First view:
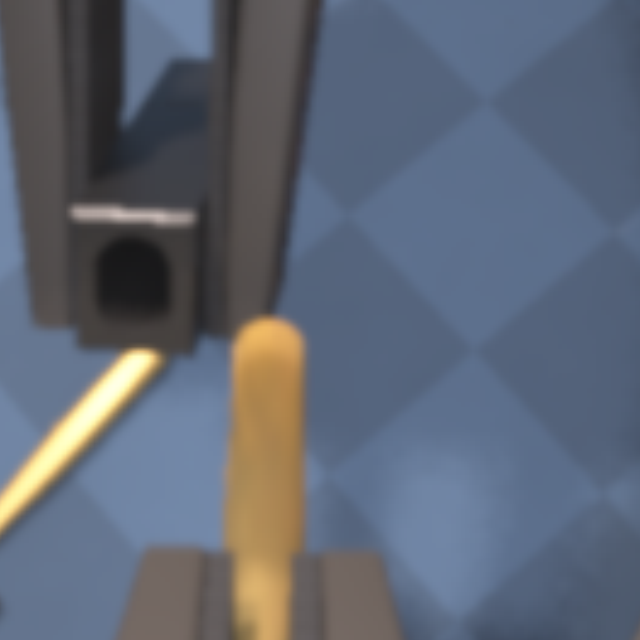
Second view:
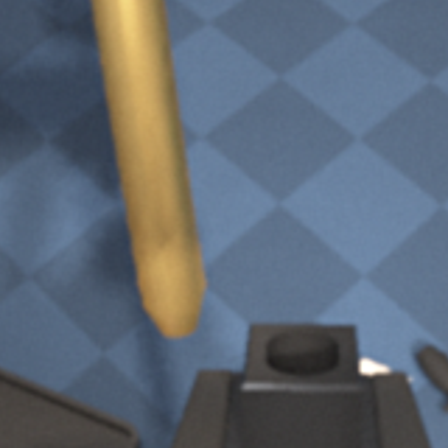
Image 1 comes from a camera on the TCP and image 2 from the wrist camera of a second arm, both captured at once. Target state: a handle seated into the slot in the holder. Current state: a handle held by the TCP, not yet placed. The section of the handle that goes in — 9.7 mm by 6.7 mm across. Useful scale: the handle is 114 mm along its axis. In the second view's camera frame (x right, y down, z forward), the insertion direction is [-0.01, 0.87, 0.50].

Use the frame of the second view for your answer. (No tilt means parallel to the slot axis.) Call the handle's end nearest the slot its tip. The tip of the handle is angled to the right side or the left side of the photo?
It is angled to the right side.
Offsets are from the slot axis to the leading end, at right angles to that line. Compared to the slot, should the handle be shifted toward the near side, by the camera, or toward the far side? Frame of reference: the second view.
Toward the near side, 6.6 mm.
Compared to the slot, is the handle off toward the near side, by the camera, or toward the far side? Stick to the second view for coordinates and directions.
Toward the far side, 6.6 mm.
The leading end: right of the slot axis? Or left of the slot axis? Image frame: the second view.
left
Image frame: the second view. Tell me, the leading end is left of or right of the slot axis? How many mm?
left, 13.3 mm
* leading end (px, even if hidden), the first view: (269, 348)
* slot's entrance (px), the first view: (133, 286)
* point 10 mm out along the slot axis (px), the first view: (112, 327)
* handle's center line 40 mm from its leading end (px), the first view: (263, 560)
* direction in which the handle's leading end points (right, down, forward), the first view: [0.03, -0.54, 0.84]
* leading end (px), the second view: (180, 325)
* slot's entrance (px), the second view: (302, 352)
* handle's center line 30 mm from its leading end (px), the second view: (137, 62)
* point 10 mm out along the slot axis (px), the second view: (303, 265)
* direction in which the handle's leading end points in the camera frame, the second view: [0.09, 0.86, 0.50]
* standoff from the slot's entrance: 0.4 mm
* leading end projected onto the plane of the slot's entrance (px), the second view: (180, 329)
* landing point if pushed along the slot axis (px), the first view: (270, 347)
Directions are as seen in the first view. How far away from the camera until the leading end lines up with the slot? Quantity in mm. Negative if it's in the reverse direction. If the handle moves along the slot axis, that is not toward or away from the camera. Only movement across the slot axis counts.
-0.9
